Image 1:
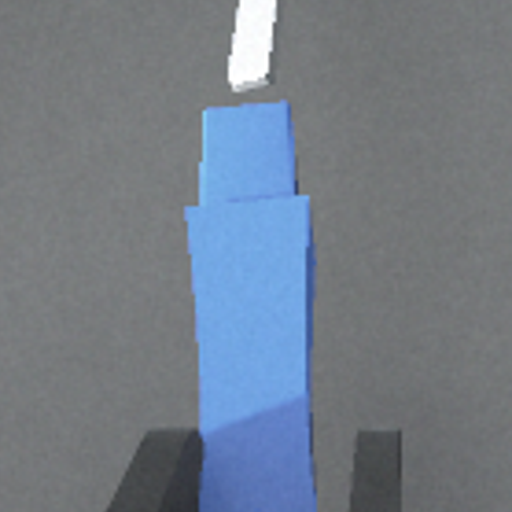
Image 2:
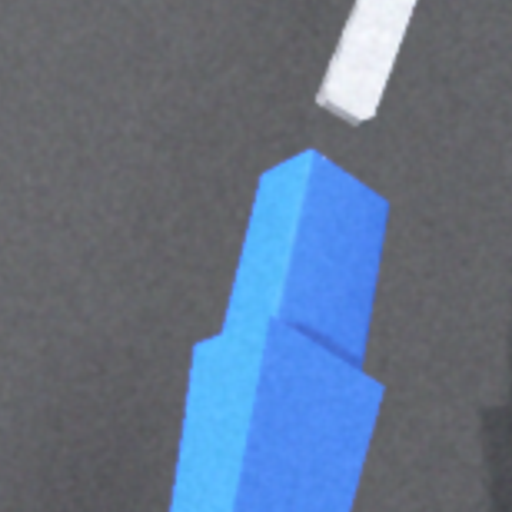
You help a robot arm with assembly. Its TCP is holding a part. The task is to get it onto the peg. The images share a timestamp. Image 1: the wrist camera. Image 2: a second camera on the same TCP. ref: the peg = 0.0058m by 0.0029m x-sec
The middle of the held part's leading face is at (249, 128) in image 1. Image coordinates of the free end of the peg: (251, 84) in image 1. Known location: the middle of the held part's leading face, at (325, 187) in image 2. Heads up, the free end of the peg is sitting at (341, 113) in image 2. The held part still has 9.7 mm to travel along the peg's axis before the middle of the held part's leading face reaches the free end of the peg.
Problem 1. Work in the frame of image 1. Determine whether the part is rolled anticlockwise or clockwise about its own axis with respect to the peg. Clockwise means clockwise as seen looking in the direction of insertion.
Clockwise
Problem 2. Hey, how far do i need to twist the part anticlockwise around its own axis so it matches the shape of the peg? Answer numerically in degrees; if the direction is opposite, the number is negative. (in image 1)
16
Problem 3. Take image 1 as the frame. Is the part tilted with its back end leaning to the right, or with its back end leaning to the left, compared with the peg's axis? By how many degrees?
Right, 6°
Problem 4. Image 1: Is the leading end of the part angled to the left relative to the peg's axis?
Yes
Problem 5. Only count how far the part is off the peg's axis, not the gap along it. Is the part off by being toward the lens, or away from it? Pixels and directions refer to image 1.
Toward the lens, 1 mm.
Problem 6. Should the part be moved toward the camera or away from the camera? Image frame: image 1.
away from the camera
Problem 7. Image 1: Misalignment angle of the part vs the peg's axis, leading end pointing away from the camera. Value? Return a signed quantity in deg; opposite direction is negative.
5
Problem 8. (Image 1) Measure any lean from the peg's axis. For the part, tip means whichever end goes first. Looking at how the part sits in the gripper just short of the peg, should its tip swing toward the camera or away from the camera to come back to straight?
Its tip should swing 5° toward the camera.
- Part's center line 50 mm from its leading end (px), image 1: (259, 467)
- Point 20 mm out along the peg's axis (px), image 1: (235, 193)
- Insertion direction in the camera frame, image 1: [-0.01, -0.68, 0.73]
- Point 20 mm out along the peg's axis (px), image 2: (280, 271)
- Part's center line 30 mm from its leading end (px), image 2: (264, 486)
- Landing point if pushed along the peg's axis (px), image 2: (353, 115)
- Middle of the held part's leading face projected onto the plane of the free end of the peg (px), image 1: (256, 78)
